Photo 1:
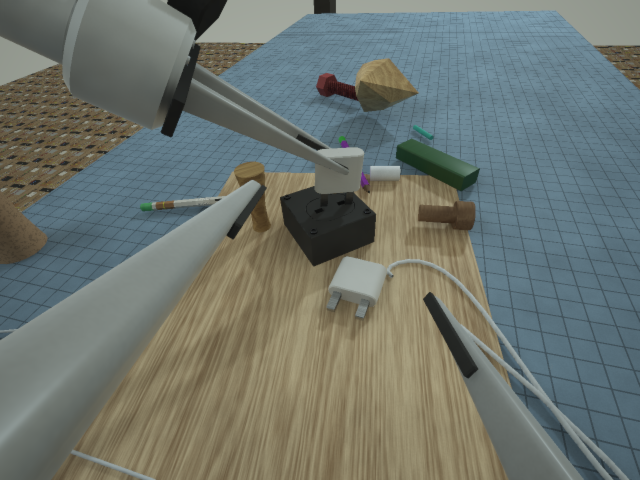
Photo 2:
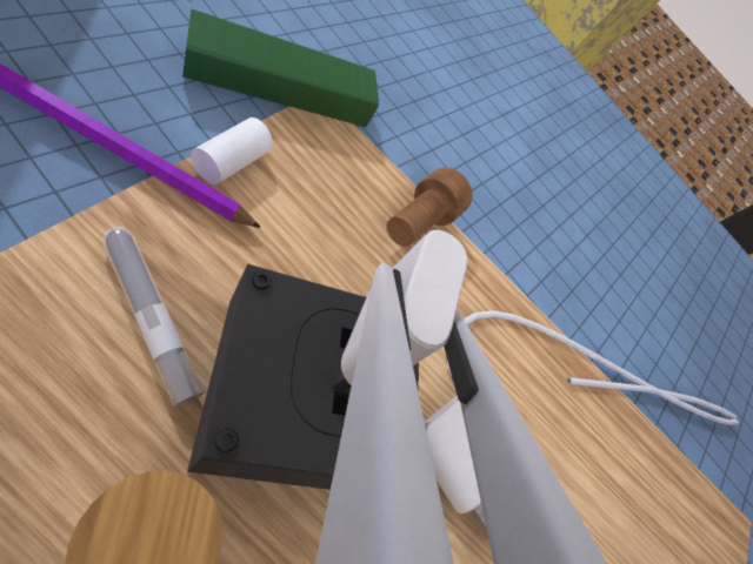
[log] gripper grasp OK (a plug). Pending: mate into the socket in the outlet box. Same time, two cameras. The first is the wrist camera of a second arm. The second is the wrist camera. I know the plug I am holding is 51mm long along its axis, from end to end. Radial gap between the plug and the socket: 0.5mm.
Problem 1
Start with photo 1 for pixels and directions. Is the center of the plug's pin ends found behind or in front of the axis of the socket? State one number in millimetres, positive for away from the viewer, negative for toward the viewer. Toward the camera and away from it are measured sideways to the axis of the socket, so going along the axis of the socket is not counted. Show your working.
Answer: Photo 1: tip at x=336, y=204, socket at x=330, y=206
Photo 2: tip at x=350, y=354, socket at x=344, y=369
Let g be the gap along the axis, d the offset away from photo 1's camera, and s the offset to the right in photo 1
s ≈ 5.0 mm
In photo 1 it looks 1.7 mm out along the axis: 0.8 g + 0.6 d - 0.01 s = 1.7
In photo 2 it looks -2.6 mm across the axis (down is positive): -0.95 d - 0.3 s = -2.6
Solving: g = 1.3 mm, d = 1.2 mm
Final answer: 1.2
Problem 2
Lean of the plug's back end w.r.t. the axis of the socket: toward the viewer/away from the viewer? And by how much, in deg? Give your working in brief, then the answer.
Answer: If it were straight, the plug would be seen about 53° from end-on
It's seen about 53° from end-on
Its back end leans 53 - 53 = 0°
Final answer: 0 degrees
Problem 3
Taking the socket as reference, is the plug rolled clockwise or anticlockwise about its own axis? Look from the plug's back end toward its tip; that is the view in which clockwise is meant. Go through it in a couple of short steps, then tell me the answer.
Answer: Across its tip, its midline runs from x=320, y=205 to x=351, y=203
Matched to the socket, that would run from x=321, y=208 to x=349, y=200
So it's rolled about 17° clockwise
Final answer: Clockwise
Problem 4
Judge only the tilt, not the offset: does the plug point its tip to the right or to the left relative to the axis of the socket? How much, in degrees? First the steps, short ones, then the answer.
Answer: Tip at x=336, y=204
50 mm back along its center line: x=340, y=152
If it were straight, that would be at x=334, y=152
The difference has a component of 5.7 px to the right
At about 1.29 px/mm, that's 5.7 / 1.29 = 4.4 mm
Its back end leans asin(4.4 / 50) = 5° that way, so its tip points to the left
Final answer: Left, 5 degrees
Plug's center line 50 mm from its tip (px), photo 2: x=437, y=283
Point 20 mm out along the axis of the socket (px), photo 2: x=369, y=350
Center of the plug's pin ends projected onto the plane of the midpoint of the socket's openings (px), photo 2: x=349, y=356
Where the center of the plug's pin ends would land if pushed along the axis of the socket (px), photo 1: x=336, y=205
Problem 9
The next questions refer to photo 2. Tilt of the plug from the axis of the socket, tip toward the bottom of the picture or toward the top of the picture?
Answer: Down
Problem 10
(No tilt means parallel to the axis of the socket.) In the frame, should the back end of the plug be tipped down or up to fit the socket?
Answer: down
